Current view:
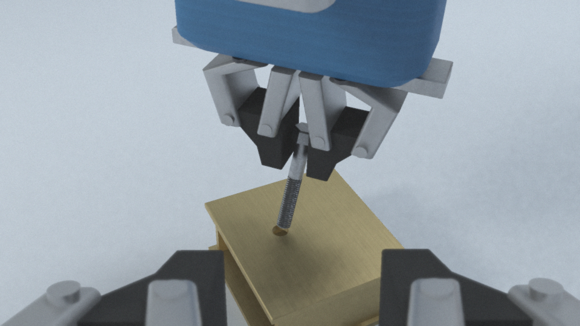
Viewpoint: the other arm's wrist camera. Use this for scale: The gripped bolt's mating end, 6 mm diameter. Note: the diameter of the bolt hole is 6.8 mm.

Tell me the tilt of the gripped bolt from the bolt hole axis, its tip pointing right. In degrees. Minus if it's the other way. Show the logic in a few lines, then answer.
Tip at [283, 225]
30 mm back along its center line: [299, 161]
If it were straight, that would be at [284, 167]
The difference has a component of 14.4 px right
At about 2.62 px/mm, that's 14.4 / 2.62 = 5.5 mm
Its back end leans asin(5.5 / 30) = 11° that way, so its tip points left
Final answer: -11
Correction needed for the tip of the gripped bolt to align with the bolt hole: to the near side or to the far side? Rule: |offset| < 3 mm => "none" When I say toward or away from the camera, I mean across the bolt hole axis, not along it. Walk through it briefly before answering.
Tip at [283, 225], bolt hole at [280, 230]
Gap along the axis ≈ 3.4 mm
Pushed straight in, it lands at [283, 231]
Its miss has a component of 0.7 px to the near side
Scale that way ≈ 1.71 px/mm
Offset = 0.7 / 1.71 = 0.4 mm
Final answer: none
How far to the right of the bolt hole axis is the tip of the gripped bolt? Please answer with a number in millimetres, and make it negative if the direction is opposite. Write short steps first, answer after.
Tip at [283, 225], bolt hole at [280, 230]
Gap along the axis ≈ 3.4 mm
Pushed straight in, it lands at [283, 231]
Its miss has a component of 2.9 px right
Scale that way ≈ 2.43 px/mm
Offset = 2.9 / 2.43 = 1.2 mm
Final answer: 1.2
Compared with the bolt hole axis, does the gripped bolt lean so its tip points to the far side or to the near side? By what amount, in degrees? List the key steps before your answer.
Tip at [283, 225]
30 mm back along its center line: [299, 161]
If it were straight, that would be at [284, 167]
The difference has a component of 8.7 px to the far side
At about 1.62 px/mm, that's 8.7 / 1.62 = 5.4 mm
Its back end leans asin(5.4 / 30) = 10° that way, so its tip points to the near side
Final answer: 10° to the near side
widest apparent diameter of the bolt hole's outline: 16 px
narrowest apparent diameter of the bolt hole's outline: 11 px
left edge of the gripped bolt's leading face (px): [276, 223]
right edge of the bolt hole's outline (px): [288, 230]
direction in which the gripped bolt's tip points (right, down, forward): [-0.21, 0.87, 0.46]
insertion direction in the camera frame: [-0.03, 0.78, 0.62]
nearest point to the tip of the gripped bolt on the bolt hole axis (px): [280, 224]
